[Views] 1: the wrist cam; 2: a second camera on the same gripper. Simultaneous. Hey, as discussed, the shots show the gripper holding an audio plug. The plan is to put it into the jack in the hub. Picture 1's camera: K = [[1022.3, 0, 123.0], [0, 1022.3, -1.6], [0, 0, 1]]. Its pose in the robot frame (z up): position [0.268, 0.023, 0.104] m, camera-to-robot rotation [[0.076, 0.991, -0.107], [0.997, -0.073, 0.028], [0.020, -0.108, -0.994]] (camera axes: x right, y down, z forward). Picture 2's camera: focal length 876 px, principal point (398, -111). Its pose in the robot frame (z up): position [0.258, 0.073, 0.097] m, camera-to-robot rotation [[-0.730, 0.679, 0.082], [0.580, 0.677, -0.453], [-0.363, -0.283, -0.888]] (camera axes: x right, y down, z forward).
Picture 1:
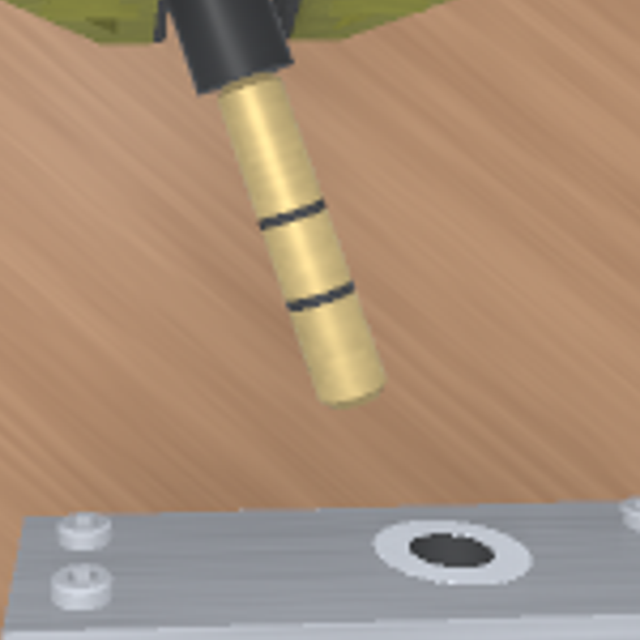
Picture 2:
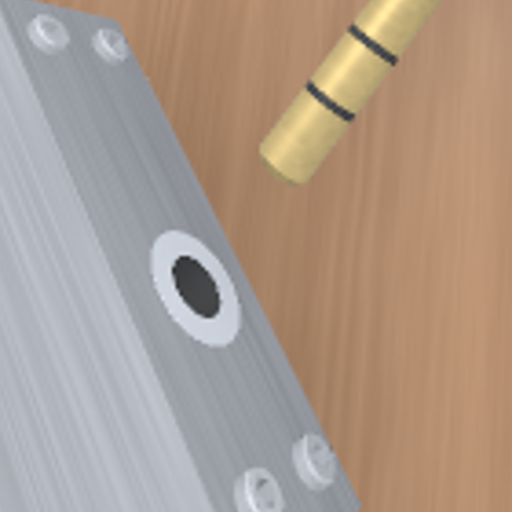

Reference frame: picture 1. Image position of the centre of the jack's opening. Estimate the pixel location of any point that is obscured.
(451, 550)

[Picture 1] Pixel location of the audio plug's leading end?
(356, 400)

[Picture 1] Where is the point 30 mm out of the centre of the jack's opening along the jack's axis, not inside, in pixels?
(432, 178)

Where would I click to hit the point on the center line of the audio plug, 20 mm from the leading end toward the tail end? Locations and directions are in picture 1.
(281, 182)

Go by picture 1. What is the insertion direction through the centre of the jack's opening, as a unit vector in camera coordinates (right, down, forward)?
[0.02, 0.99, -0.11]

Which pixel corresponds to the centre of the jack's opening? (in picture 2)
(196, 286)

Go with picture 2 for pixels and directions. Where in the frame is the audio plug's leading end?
(277, 172)

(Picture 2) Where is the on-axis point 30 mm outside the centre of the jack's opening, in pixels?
(428, 100)

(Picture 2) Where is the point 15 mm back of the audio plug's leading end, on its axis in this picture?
(362, 58)

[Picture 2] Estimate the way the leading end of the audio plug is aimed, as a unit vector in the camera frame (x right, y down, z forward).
[-0.60, 0.79, -0.10]

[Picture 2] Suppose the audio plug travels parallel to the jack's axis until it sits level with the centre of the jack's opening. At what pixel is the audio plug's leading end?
(205, 230)

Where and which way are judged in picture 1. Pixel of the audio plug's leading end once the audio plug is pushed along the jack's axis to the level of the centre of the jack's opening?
(361, 522)

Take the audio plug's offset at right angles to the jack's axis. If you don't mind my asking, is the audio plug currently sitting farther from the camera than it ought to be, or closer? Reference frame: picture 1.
farther

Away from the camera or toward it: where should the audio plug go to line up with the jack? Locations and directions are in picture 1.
Toward it

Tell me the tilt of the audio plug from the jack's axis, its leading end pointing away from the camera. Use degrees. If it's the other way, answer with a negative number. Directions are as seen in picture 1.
-0.2

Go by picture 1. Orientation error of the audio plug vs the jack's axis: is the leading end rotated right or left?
Right

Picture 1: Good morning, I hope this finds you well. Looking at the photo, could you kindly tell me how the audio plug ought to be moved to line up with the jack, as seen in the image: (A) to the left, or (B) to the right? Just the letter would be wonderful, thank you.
B

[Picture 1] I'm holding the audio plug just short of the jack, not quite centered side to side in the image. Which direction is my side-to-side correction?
Rightward.

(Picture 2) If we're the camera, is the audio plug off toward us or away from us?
away from us

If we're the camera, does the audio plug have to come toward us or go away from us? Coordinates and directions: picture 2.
toward us
